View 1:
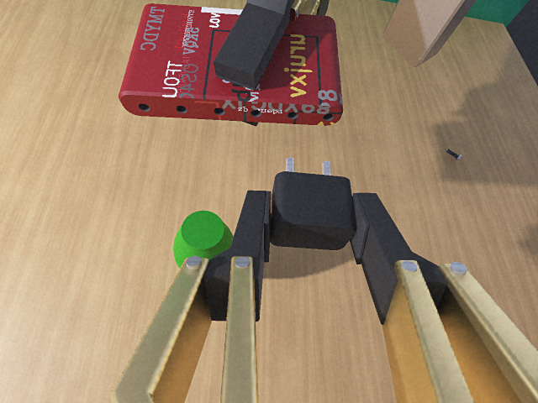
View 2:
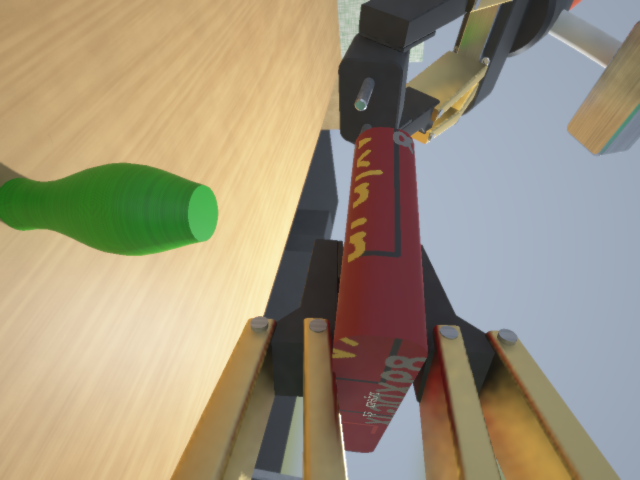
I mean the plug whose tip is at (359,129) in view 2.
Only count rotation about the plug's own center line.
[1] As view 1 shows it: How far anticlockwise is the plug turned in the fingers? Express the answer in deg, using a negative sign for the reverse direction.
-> -7

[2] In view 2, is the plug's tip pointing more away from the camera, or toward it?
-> toward

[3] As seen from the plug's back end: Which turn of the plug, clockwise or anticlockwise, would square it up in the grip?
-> anticlockwise

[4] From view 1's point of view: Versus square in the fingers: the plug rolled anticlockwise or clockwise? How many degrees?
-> clockwise, 7 deg

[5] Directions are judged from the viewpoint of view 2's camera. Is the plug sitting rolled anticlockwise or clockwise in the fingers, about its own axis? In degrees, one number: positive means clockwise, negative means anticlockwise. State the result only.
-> -7
